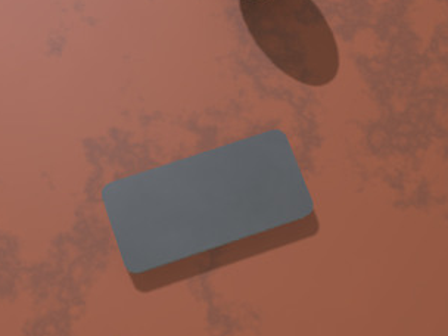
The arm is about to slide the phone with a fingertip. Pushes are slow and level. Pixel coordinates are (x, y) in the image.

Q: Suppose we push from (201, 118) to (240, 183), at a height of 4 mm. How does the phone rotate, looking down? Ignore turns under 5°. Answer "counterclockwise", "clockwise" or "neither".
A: clockwise
